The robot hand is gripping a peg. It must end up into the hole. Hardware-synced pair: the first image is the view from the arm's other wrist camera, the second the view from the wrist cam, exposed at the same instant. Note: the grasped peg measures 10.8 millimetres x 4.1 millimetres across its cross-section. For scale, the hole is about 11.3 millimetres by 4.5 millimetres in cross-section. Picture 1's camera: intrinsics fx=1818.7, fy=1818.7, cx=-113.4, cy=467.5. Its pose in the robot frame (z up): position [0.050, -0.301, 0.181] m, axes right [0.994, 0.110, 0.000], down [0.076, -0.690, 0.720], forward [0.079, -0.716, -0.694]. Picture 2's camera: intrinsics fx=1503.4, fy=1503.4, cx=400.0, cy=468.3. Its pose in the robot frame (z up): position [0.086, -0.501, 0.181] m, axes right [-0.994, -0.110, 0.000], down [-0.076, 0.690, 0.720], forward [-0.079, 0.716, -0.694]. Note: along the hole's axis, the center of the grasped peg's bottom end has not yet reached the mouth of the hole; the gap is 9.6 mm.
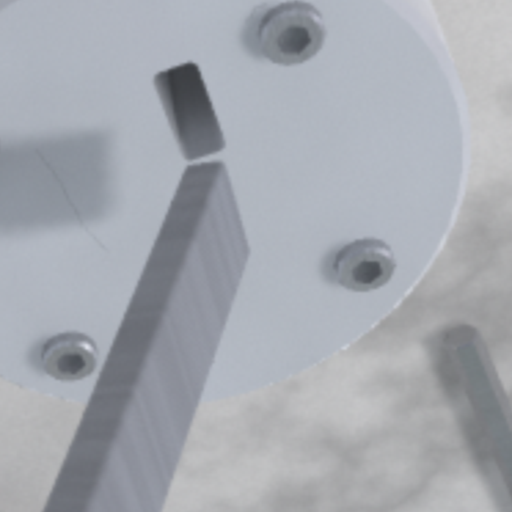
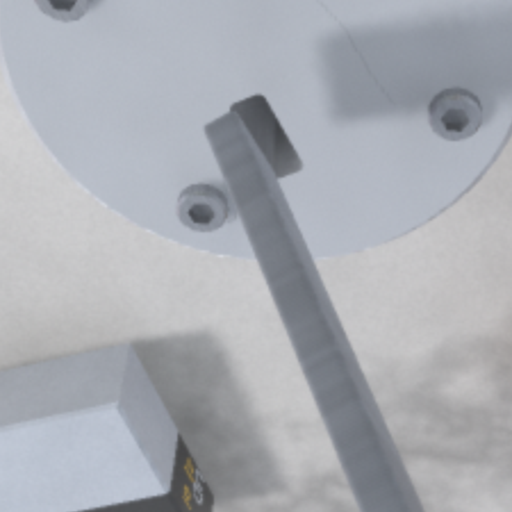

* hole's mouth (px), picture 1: [189, 112]
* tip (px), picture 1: [217, 211]
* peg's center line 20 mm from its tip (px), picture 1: [173, 329]
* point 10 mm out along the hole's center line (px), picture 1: [202, 174]
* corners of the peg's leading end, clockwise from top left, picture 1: [182, 166], [224, 159], [251, 256], [211, 261]
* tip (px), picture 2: [239, 151]
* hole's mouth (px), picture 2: [267, 137]
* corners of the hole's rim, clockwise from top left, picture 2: [226, 105], [262, 92], [306, 168], [271, 181]
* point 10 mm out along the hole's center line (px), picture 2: [261, 188]
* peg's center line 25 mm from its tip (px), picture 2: [305, 306]
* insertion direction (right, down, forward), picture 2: [0.00, -0.72, 0.69]
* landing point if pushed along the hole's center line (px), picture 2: [245, 103]
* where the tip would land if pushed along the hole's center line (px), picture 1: [205, 151]

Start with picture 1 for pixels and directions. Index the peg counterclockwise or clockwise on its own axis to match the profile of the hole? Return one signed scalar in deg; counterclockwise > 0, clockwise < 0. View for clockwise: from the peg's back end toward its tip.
1.3

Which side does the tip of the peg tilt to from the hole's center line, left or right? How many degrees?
16.8° right

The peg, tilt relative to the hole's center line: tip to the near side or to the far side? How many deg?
10.4° to the far side

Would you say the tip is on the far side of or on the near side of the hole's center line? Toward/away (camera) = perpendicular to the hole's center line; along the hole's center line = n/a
far side

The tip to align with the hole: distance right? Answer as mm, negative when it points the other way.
-1

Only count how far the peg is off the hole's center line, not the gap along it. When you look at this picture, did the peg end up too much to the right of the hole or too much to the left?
right
